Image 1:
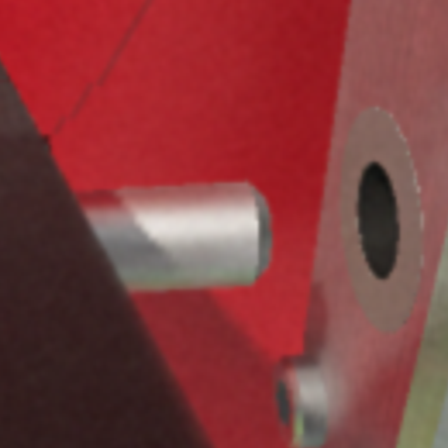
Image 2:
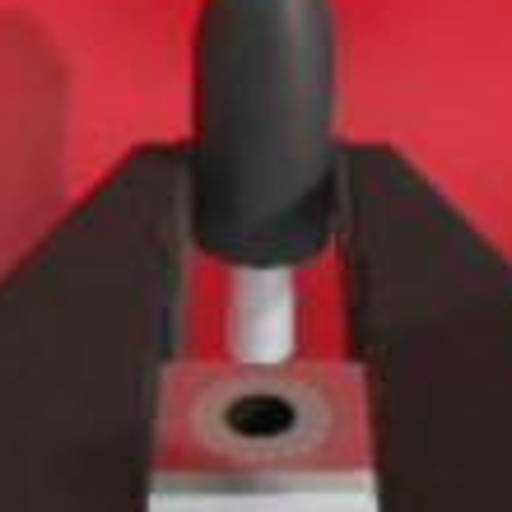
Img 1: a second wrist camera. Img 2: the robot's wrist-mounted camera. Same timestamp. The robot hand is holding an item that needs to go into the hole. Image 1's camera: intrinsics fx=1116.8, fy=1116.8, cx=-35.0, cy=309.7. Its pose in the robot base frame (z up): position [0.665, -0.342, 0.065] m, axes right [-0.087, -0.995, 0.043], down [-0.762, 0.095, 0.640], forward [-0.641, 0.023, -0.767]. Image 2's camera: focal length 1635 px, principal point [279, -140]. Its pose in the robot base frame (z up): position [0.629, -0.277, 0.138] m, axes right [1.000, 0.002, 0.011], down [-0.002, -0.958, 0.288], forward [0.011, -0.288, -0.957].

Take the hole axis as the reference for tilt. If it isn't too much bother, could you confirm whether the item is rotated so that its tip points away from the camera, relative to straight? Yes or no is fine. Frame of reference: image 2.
No

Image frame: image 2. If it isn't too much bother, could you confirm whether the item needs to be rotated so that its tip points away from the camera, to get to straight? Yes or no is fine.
Yes

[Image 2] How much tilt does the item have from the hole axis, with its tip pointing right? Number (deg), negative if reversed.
-1

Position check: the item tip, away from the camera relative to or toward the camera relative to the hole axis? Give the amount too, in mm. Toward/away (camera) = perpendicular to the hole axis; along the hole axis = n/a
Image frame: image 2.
Toward, 0.1 mm
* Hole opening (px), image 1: [377, 220]
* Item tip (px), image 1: [263, 233]
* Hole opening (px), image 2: [260, 416]
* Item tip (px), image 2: [260, 355]
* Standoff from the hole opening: 6.0 mm
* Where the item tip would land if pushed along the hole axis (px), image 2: [260, 416]
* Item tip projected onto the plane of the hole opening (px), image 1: [378, 222]
